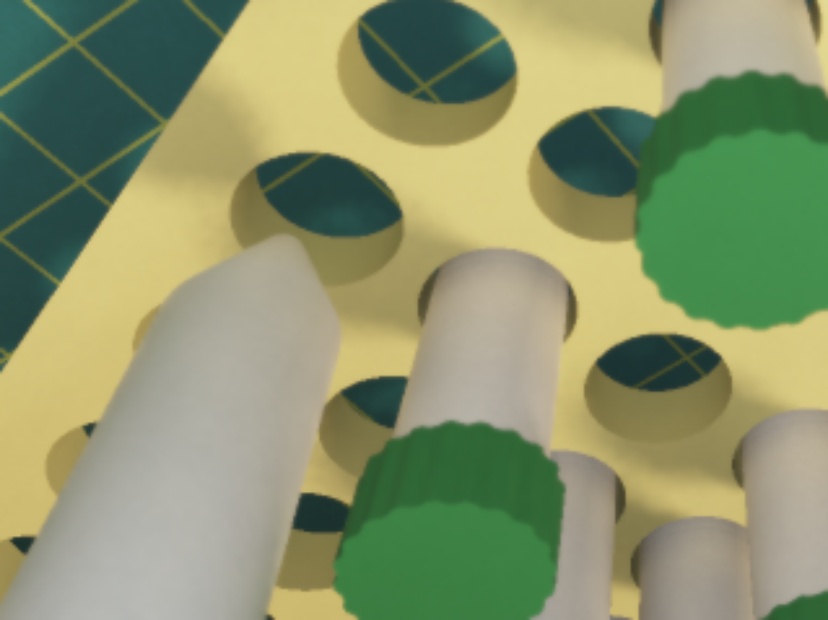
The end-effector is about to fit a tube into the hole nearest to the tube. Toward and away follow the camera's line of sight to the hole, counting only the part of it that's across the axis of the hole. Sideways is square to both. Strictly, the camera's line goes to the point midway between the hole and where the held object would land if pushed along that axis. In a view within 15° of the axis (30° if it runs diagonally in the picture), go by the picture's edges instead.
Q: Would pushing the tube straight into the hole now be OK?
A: No. Tilt the tube's back end 2° left and 7° away from the camera, pivoting on its tip. Shift the tube 1.7 mm right and 3.0 mm away from the camera. Then push it straight in.
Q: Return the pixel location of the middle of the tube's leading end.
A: x=283, y=250
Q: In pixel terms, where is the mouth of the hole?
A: x=317, y=221
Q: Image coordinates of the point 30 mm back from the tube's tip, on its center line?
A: x=182, y=502
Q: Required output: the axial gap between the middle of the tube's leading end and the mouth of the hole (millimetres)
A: 8.9 mm
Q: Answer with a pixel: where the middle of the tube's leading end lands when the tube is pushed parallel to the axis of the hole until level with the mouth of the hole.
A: x=311, y=192
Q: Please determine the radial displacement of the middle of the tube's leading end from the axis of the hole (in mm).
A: 3.5 mm
